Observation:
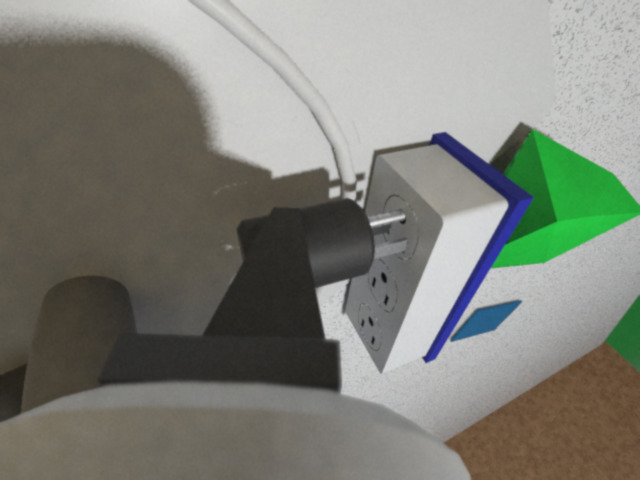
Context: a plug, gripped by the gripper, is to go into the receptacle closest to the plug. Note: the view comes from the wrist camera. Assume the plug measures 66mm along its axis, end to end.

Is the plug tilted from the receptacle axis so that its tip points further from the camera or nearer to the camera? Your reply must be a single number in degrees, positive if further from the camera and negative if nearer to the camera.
-5
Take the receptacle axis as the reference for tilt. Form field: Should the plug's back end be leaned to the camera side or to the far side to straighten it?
The back end should be leaned 5° to the camera side.
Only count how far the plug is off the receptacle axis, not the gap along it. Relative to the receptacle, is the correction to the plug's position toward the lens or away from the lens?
Away from the lens
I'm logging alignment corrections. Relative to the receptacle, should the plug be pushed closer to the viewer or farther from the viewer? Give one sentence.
It should be pushed farther from the viewer.
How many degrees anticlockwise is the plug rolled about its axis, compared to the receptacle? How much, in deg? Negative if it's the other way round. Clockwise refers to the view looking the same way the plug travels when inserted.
2
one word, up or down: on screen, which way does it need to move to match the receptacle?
down
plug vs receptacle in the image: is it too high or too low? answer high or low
high
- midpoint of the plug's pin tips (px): (400, 225)
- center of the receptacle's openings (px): (398, 227)
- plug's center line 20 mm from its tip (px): (357, 235)
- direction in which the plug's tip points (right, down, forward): [0.94, -0.23, 0.25]
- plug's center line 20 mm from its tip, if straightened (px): (359, 236)
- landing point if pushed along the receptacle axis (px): (405, 224)
